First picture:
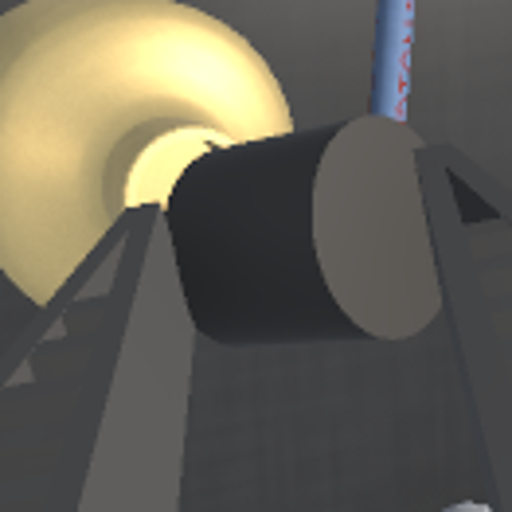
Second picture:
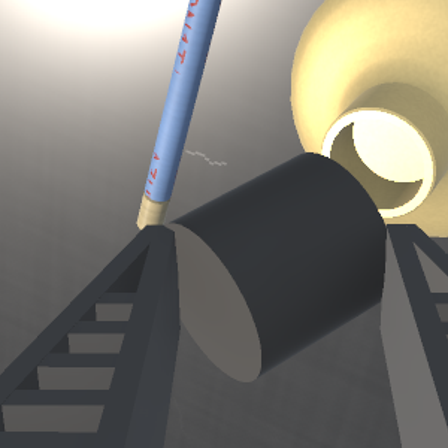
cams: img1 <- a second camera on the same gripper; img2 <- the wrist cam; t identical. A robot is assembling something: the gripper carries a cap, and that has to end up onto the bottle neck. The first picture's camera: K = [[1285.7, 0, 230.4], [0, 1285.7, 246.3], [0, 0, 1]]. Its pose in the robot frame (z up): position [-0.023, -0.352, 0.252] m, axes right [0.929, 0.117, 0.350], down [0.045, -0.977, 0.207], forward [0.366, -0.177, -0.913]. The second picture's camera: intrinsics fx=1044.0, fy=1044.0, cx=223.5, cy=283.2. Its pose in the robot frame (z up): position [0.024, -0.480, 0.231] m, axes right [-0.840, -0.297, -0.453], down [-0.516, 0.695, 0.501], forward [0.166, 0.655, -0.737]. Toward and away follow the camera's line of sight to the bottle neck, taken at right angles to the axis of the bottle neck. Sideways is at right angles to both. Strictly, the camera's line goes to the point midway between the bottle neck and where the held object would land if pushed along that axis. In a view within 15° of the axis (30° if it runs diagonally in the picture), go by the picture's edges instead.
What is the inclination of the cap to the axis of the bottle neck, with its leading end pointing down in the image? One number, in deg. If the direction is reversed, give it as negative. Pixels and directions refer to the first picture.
+25
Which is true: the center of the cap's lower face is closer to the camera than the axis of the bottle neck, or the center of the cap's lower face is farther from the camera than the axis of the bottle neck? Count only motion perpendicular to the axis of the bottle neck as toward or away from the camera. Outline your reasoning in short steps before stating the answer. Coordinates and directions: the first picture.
The first picture: leading end at (236, 247), bottle neck at (192, 197)
The second picture: leading end at (338, 229), bottle neck at (376, 165)
Let g be the gap along the axis, d the offset away from the first picture's camera, and s the offset downward in the first picture
s ≈ 3.1 mm
In the first picture it looks 8.3 mm out along the axis: 0.37 g + 0.93 d - 0.02 s = 8.3
In the second picture it looks 11.5 mm out along the axis: 0.53 g - 0.2 d - 0.82 s = 11.5
Solving: g = 26.0 mm, d = -1.3 mm
=> closer
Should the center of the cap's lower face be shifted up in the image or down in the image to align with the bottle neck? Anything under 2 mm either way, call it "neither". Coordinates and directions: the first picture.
up
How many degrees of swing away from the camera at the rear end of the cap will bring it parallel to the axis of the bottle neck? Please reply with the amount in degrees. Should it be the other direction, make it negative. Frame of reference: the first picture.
-14
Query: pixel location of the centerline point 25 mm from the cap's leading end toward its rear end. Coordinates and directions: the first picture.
(381, 227)
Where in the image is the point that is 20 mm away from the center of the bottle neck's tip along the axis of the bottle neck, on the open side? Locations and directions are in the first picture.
(239, 222)
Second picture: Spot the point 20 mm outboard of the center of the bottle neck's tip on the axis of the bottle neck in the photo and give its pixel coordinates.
(334, 215)
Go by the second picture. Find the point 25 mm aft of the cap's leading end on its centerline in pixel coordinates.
(212, 300)
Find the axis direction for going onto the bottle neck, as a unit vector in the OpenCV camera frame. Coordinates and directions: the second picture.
[0.45, -0.50, 0.74]
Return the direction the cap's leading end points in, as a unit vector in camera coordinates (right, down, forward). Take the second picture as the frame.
[0.80, -0.45, 0.39]
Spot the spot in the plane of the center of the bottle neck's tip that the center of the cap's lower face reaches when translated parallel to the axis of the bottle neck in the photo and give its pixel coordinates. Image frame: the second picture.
(392, 161)
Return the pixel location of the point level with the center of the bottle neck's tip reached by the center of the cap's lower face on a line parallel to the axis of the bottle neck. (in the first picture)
(176, 211)
